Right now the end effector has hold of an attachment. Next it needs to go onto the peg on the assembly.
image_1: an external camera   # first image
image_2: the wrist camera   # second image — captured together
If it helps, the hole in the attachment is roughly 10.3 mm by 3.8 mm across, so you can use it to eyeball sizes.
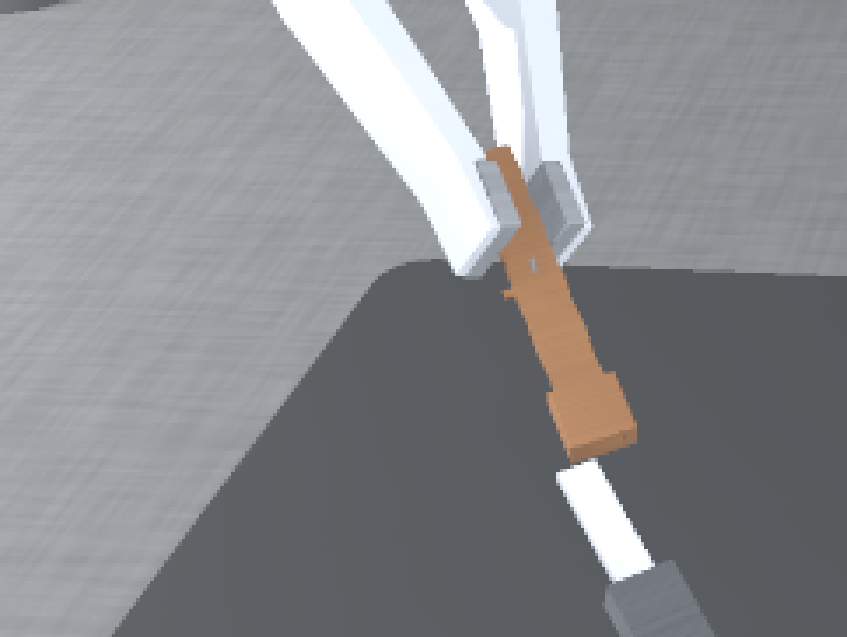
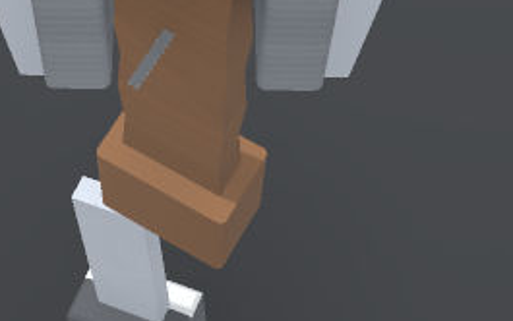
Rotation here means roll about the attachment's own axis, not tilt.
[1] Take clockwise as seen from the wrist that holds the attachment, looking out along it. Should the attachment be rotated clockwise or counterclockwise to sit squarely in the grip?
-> counterclockwise
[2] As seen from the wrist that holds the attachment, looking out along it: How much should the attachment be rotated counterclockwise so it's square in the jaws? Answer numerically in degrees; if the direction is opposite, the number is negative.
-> 30
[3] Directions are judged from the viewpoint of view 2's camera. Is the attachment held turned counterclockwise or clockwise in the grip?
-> clockwise
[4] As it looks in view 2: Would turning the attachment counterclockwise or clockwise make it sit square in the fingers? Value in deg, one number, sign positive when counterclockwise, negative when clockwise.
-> 30
